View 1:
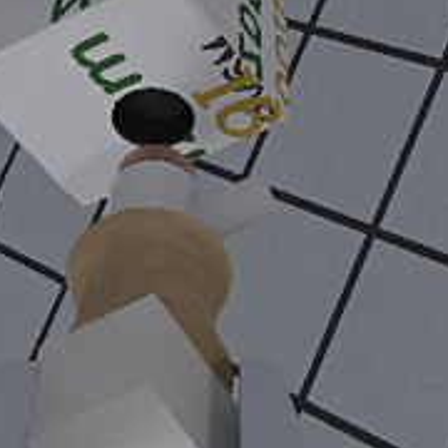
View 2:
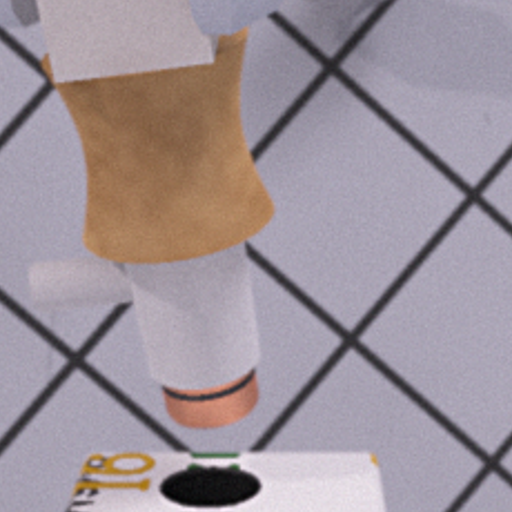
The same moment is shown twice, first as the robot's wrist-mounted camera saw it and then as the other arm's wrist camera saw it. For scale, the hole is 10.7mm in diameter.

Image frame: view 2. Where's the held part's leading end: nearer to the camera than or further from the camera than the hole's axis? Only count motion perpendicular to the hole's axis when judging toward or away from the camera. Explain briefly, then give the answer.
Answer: View 2: tip at (213, 404), hole at (210, 486)
View 1: tip at (156, 176), hole at (153, 118)
Let g be the gap along the axis, d the offset away from view 2's camera, and s the offset to the right in view 2
s ≈ 0.5 mm
In view 2 it looks 9.1 mm out along the axis: 0.91 g + 0.42 d = 9.1
In view 1 it looks 1.0 mm across the axis (right is positive): 0.64 d - 0.77 s = 1.0
Solving: g = 9.0 mm, d = 2.2 mm
=> Further

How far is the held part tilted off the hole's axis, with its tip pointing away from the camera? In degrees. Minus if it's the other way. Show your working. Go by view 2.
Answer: If it were straight, the held part would be seen about 69° from end-on
It's seen about 59° from end-on
Its rear end leans 69 - 59 = 10° nearer to the camera, so its tip points further from the camera
=> 10

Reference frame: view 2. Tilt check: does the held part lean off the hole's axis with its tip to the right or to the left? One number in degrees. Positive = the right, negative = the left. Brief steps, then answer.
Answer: Tip at (213, 404)
30 mm back along its center line: (165, 150)
If it were straight, that would be at (207, 134)
The difference has a component of 42.0 px to the left
At about 9.85 px/mm, that's 42.0 / 9.85 = 4.3 mm
Its rear end leans asin(4.3 / 30) = 8° that way, so its tip points to the right
=> 8
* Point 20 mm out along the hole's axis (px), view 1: (145, 226)
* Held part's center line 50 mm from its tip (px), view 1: (137, 439)
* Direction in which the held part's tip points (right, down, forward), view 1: [0.00, -0.46, 0.89]
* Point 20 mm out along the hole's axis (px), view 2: (206, 316)
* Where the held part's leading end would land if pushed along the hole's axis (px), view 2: (215, 478)
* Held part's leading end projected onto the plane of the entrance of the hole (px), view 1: (159, 129)

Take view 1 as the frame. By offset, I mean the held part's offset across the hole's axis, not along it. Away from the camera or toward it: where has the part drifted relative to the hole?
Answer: Away from it

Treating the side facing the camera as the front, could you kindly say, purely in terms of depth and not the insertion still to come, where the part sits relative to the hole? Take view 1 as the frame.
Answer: Behind it
